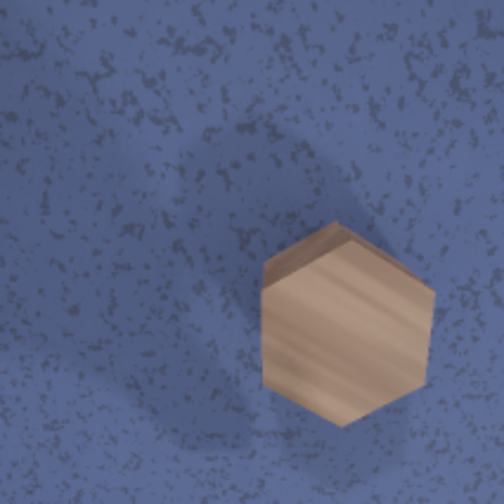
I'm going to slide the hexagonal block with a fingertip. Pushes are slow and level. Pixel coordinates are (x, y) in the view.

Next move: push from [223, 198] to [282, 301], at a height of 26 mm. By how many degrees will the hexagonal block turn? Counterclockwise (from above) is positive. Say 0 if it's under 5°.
15
